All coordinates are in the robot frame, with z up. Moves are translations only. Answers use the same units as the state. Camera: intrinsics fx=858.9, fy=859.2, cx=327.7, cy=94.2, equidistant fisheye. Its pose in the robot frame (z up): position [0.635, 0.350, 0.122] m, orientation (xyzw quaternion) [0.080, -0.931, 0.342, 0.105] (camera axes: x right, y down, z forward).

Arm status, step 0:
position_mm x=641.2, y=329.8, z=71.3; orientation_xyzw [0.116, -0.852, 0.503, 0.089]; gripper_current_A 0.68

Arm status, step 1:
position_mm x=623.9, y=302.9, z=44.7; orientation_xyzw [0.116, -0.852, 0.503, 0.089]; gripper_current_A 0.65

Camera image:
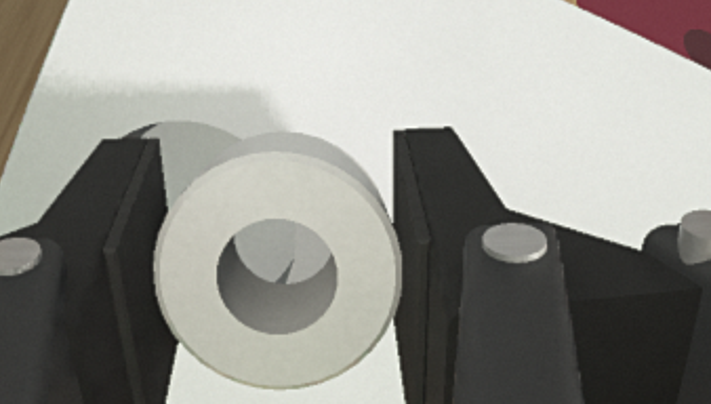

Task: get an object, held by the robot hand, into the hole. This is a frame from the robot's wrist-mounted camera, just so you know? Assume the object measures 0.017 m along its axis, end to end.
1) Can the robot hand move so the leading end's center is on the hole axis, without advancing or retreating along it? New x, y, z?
x=635.4, y=303.9, z=41.0
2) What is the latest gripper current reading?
0.65 A
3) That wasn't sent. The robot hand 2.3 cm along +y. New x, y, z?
x=623.9, y=325.9, z=44.7
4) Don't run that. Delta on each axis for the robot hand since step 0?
x=-17.3, y=-26.9, z=-26.6
